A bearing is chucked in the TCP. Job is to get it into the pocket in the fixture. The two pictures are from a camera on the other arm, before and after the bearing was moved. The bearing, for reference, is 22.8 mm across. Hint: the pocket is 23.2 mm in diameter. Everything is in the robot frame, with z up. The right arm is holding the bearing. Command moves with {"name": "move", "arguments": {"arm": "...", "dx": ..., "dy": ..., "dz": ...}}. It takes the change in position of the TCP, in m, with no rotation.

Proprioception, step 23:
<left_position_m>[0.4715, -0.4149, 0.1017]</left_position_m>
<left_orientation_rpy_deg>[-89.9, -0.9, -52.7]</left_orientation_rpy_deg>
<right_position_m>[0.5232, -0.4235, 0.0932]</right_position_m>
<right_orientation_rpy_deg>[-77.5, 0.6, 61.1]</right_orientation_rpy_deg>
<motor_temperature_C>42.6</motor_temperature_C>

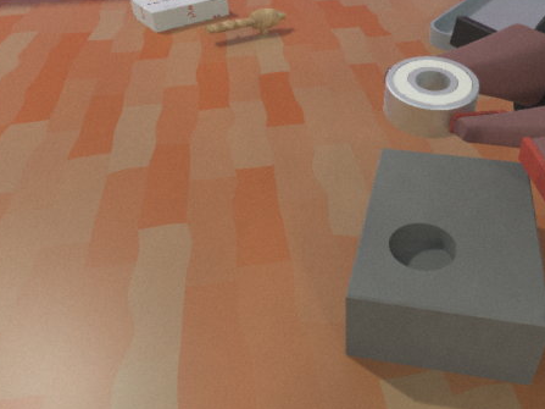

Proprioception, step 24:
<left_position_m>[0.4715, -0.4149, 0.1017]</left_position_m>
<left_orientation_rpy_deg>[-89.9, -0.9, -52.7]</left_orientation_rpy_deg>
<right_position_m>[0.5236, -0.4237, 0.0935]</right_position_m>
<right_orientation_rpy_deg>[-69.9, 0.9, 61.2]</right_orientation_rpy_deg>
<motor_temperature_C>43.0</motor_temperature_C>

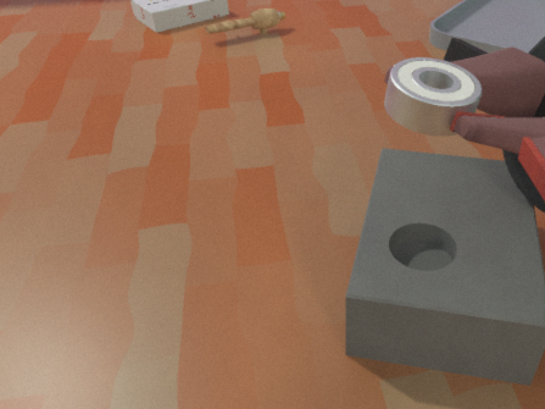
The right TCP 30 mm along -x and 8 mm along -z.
{"name": "move", "arguments": {"arm": "right", "dx": -0.0300, "dy": 0.0000, "dz": -0.0080}}
